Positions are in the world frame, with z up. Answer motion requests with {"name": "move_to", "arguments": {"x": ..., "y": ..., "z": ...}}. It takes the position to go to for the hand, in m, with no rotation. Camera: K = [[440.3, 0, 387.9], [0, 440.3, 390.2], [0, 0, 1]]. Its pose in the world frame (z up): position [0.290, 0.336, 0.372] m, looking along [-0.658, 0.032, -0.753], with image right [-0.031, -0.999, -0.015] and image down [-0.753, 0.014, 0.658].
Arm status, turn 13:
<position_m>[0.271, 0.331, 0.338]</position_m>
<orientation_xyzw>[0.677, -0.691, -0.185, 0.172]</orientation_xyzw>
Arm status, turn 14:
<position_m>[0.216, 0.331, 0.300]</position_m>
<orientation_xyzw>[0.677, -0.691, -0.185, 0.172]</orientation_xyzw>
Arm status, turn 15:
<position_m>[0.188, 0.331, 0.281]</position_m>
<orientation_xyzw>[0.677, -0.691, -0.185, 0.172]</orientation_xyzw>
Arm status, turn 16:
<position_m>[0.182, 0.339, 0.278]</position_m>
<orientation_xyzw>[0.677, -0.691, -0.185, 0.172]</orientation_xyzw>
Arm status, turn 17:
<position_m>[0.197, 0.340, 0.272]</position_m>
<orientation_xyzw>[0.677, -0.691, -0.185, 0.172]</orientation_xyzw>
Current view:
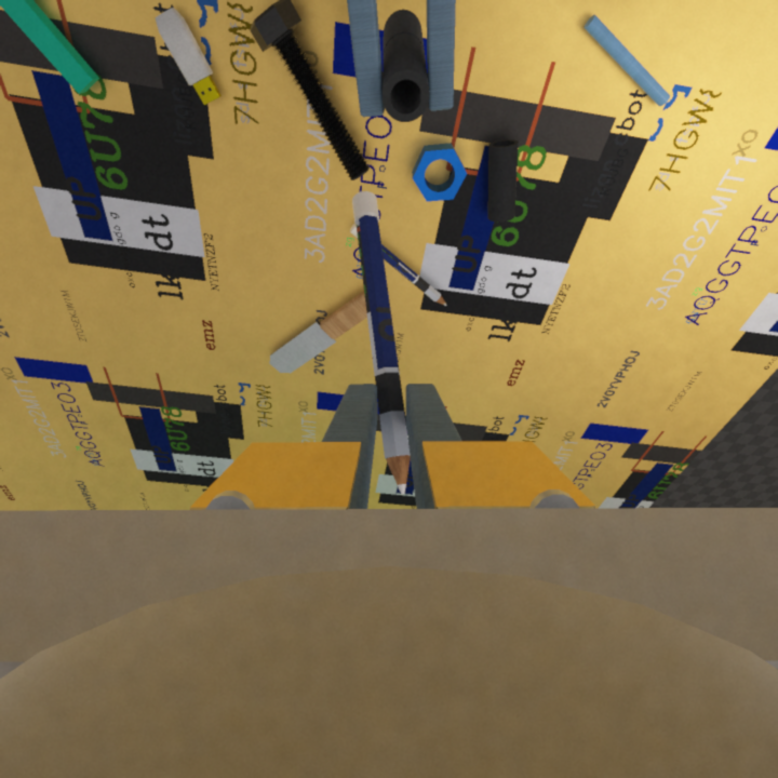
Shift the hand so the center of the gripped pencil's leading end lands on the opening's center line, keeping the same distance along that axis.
{"name": "move_to", "arguments": {"x": 0.215, "y": 0.325, "z": 0.277}}
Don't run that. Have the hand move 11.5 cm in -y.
{"name": "move_to", "arguments": {"x": 0.197, "y": 0.225, "z": 0.272}}
